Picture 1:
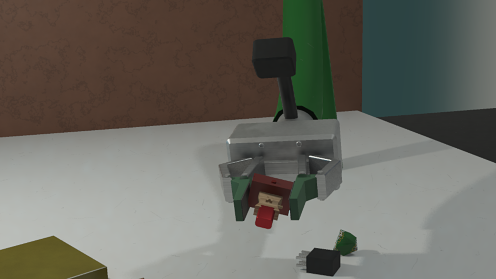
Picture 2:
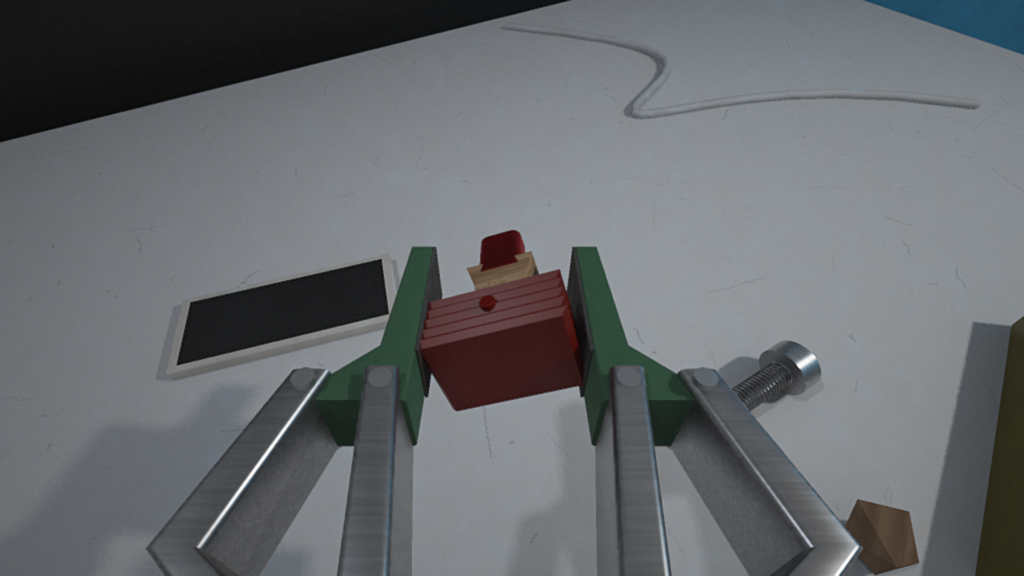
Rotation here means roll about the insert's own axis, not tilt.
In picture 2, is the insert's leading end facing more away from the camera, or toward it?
away
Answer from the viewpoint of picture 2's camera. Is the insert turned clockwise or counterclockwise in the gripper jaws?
counterclockwise
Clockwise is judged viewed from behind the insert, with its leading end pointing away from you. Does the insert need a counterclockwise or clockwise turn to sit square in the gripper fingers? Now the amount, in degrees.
17° clockwise
